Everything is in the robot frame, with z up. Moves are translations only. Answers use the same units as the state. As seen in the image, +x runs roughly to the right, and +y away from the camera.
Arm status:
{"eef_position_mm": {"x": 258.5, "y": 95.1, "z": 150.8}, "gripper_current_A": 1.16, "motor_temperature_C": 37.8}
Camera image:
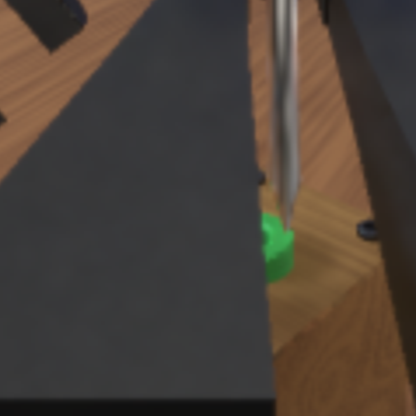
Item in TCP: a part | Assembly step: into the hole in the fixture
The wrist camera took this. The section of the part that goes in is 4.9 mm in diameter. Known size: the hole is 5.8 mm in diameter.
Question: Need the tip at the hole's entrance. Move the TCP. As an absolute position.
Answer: {"x": 252.8, "y": 100.7, "z": 146.3}
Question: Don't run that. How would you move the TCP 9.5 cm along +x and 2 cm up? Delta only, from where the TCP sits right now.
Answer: {"x": 95.0, "y": 0.0, "z": 20.0}
